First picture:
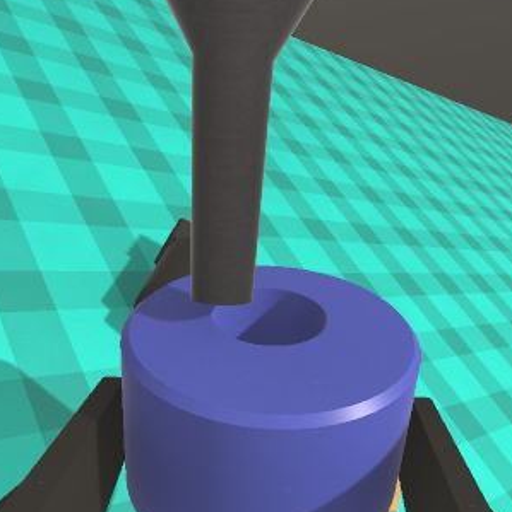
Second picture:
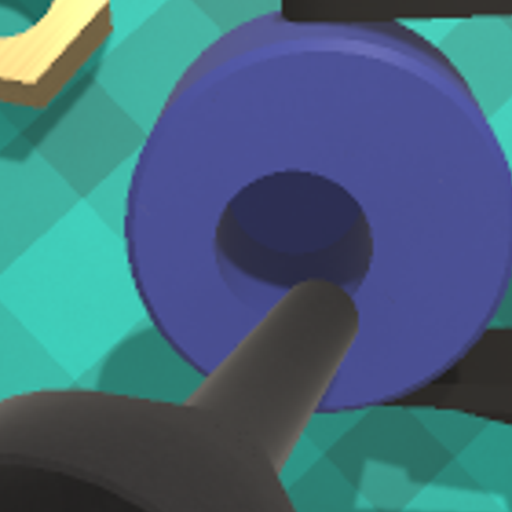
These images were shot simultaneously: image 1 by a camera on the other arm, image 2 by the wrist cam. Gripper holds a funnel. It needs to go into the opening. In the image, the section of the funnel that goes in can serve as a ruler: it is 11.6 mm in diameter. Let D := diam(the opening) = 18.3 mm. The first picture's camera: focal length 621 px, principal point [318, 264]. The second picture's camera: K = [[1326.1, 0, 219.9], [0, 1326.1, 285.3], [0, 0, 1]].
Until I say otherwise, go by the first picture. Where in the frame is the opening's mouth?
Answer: [270, 314]
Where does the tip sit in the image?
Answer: [222, 298]
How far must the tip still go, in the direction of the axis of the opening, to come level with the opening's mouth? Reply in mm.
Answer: 3.6 mm
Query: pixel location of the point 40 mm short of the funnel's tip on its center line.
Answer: [234, 25]
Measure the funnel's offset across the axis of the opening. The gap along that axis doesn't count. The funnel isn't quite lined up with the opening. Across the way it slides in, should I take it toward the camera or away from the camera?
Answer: away
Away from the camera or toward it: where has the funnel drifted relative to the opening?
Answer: Toward it
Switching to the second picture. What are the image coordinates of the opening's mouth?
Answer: [293, 247]
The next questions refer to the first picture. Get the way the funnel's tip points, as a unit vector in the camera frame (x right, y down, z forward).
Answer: [-0.07, 0.99, 0.14]
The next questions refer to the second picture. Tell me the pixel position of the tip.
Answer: [320, 317]
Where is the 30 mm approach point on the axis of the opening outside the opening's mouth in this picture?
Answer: [287, 347]
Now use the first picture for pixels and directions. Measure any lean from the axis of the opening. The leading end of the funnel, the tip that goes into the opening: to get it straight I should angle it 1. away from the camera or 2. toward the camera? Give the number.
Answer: 1
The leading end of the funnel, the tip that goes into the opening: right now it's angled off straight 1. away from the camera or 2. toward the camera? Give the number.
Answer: 2
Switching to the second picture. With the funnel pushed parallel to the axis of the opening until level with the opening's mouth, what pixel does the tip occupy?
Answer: [319, 305]
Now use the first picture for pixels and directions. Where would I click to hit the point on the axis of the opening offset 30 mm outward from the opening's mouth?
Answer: [284, 127]
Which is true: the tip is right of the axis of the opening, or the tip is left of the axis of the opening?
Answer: left
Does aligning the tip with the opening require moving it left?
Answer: no
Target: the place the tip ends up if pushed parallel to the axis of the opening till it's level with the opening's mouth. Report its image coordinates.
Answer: [221, 319]
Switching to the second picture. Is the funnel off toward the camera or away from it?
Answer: away
